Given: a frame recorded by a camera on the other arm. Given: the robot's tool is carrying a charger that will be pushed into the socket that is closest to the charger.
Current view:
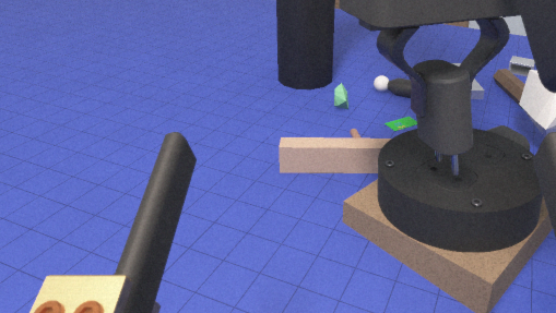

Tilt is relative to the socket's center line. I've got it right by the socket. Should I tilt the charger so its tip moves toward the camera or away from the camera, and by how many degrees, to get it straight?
Tip toward the camera, 2°
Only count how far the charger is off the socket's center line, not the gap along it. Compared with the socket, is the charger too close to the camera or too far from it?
Too close
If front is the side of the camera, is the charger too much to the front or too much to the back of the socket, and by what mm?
Too much to the front, 7 mm.
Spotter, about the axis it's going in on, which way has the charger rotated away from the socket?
Clockwise
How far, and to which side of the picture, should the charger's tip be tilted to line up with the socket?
8° to the left
